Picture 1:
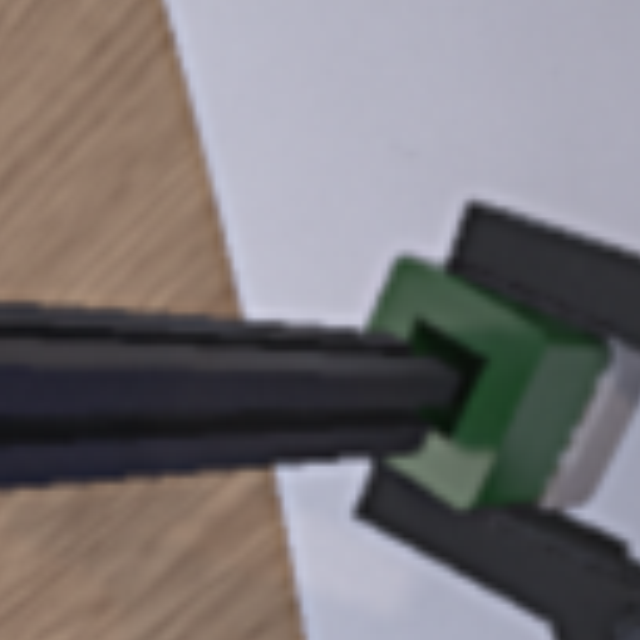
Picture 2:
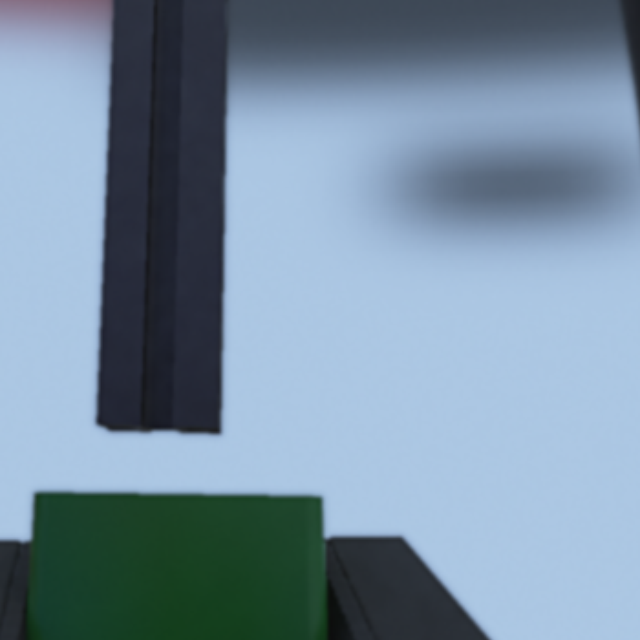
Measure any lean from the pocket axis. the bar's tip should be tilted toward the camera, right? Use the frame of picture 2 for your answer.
yes
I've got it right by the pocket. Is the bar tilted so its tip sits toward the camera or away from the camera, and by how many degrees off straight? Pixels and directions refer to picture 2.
Tip away from the camera, 4.4°
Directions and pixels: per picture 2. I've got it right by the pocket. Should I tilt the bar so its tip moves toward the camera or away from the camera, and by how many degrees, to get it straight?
Tip toward the camera, 4.4°
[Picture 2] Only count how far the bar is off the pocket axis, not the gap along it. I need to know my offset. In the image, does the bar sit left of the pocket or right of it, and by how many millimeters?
Left of it, 1.8 mm
